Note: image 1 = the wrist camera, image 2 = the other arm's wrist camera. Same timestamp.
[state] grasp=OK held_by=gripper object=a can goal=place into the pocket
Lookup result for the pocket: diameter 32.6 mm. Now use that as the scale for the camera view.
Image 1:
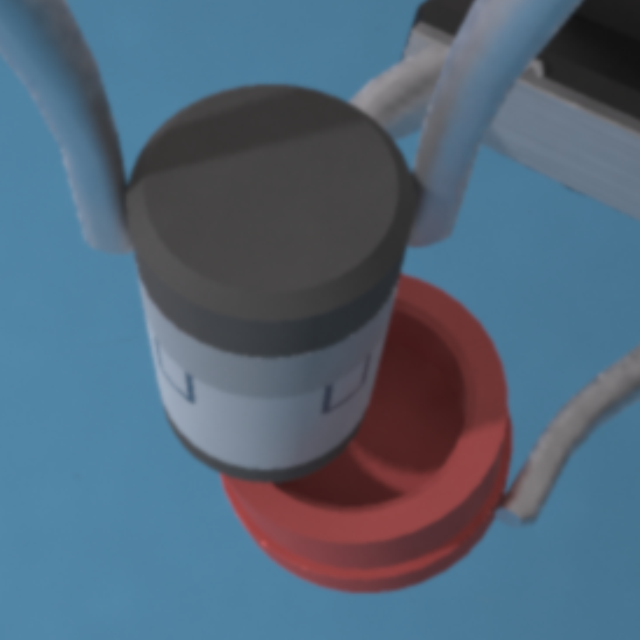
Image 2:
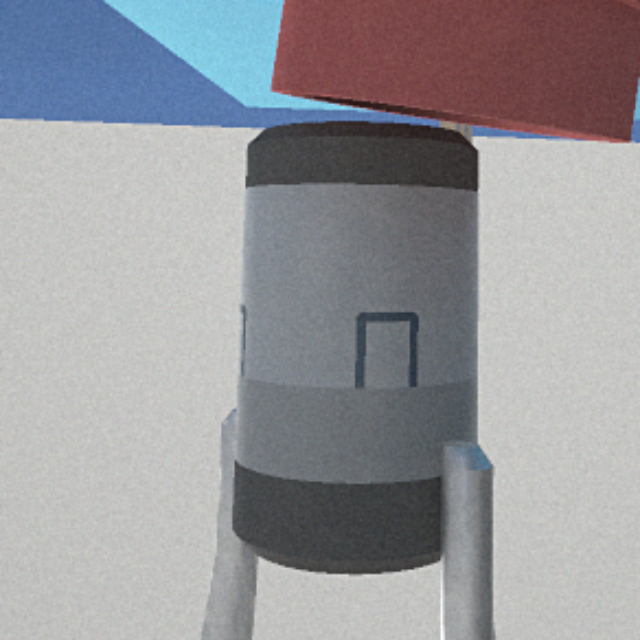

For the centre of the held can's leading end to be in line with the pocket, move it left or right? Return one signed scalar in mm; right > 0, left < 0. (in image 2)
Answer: +10.3
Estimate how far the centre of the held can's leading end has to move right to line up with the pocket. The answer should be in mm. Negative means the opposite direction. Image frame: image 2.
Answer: +10.3
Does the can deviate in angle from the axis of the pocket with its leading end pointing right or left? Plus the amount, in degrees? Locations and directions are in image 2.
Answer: Left, 7°
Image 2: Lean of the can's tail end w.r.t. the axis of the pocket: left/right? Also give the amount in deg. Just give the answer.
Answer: Right, 7°
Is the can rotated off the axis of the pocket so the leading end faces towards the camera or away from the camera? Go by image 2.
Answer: Away
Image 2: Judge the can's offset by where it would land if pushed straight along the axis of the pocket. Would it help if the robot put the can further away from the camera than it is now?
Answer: No
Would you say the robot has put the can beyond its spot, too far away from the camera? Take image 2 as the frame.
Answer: Yes
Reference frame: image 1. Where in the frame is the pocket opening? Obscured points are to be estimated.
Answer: (352,397)
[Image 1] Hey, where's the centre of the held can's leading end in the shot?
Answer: (264,391)
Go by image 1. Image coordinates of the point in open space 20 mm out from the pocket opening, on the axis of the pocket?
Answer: (339,335)
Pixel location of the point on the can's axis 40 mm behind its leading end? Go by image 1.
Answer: (268,235)
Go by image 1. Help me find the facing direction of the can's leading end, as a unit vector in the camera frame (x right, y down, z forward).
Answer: [0.03, 0.43, 0.90]
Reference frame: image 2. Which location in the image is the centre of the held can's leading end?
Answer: (363,134)
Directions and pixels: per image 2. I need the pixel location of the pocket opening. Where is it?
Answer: (448,117)
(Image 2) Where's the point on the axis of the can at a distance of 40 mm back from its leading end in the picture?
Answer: (356,457)
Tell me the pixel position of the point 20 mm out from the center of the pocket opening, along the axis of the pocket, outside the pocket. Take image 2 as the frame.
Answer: (424,280)
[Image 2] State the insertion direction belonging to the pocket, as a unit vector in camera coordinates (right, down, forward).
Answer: [0.15, -0.99, 0.04]
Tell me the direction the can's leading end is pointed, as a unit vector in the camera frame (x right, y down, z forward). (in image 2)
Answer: [0.01, -0.99, 0.15]
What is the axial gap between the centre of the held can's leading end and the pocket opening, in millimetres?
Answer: 3.6 mm
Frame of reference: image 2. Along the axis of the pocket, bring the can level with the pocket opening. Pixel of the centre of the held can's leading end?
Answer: (367,107)
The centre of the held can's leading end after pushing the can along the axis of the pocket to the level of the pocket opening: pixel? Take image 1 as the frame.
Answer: (268,401)
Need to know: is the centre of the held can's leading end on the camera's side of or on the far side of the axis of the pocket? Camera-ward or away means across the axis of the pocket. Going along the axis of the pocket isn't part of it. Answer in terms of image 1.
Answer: Far side
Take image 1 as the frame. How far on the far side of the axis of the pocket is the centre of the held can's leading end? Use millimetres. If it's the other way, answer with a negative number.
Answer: +3.3
